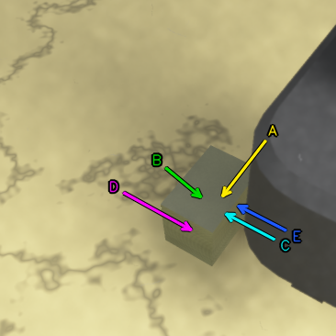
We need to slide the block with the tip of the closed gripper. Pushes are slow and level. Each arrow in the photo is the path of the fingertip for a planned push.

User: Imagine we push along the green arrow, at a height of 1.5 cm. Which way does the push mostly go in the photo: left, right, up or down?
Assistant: right

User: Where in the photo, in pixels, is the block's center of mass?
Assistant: [211, 205]

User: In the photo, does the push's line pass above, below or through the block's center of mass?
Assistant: Through it

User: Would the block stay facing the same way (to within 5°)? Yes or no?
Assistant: Yes
